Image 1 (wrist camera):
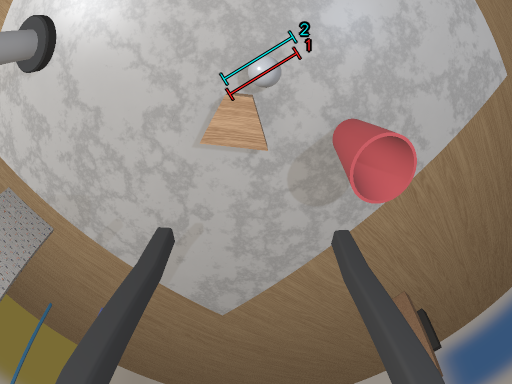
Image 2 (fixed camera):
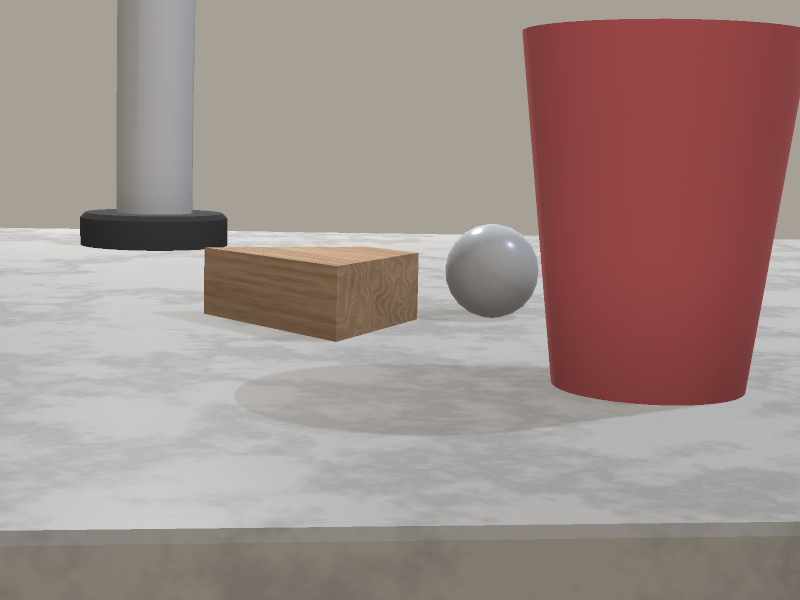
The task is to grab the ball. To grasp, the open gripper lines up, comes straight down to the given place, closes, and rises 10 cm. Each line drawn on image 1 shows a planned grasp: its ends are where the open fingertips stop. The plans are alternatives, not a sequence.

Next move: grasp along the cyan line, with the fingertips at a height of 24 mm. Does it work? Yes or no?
No

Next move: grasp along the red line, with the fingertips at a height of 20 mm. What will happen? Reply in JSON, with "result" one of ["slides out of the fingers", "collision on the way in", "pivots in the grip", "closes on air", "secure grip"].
{"result": "collision on the way in"}
